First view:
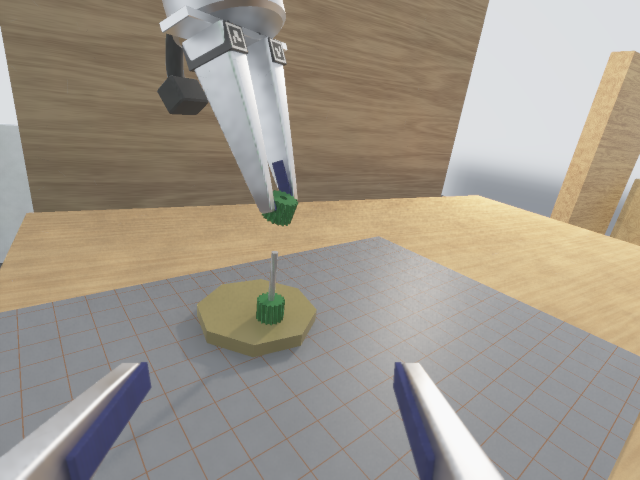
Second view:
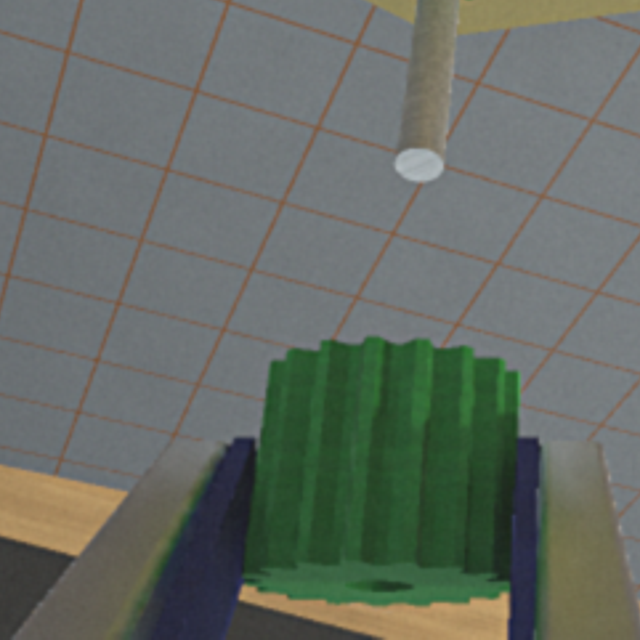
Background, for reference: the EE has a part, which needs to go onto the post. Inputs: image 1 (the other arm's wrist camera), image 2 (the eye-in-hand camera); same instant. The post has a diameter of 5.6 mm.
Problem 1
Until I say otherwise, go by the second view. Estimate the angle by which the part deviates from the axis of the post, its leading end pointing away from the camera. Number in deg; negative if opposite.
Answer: -16
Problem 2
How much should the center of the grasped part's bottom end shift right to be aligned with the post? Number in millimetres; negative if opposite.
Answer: 0
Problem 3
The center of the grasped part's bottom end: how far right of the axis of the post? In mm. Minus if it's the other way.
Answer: 0
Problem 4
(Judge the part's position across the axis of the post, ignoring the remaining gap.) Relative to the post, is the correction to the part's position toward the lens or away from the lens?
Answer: Away from the lens
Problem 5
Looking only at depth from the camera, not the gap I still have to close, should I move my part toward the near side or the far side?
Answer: Toward the far side.
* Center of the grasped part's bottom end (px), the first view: [276, 217]
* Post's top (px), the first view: [274, 252]
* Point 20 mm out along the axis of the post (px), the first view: [276, 229]
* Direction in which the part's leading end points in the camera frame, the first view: [-0.36, 0.81, 0.45]
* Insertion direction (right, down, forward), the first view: [-0.12, 0.93, 0.36]
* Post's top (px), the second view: [419, 165]
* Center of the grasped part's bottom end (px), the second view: [395, 378]
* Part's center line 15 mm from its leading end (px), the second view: [382, 546]
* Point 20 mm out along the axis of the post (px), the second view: [402, 309]
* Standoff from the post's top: 29 mm
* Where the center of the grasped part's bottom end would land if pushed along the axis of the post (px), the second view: [421, 156]
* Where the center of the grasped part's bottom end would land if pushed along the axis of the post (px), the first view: [273, 251]
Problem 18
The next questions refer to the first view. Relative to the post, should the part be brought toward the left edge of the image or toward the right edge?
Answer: It should be brought toward the right edge.
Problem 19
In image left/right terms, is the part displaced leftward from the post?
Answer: Yes
